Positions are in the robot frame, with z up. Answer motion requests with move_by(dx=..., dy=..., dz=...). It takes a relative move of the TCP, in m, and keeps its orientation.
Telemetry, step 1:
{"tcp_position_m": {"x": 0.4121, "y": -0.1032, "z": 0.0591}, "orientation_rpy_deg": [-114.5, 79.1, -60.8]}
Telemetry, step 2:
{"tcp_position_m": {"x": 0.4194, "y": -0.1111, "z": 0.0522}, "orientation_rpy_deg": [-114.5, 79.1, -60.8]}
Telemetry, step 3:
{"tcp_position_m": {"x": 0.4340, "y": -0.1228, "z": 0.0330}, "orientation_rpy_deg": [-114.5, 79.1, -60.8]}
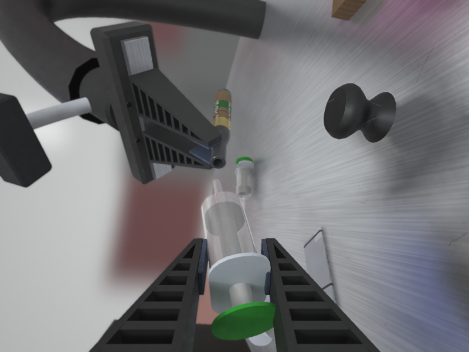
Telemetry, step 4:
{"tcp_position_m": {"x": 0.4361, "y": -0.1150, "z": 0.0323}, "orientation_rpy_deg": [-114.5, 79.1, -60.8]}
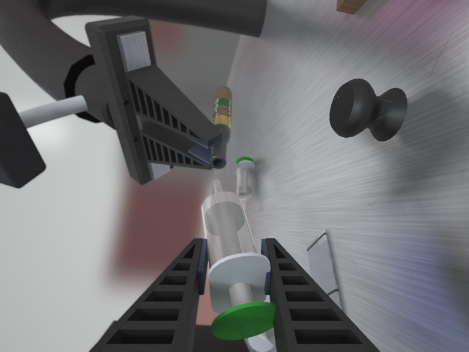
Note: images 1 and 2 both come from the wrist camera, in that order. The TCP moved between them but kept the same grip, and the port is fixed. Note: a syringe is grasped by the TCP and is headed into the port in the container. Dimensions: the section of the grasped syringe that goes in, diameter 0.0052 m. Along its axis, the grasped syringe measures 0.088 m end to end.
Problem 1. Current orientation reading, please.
[-114.5, 79.1, -60.8]

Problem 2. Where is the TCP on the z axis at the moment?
0.0323 m

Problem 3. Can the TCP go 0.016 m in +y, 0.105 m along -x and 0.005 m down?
move_by(dx=-0.1050, dy=0.0160, dz=-0.0050)

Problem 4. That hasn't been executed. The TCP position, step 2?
{"x": 0.4194, "y": -0.1111, "z": 0.0522}
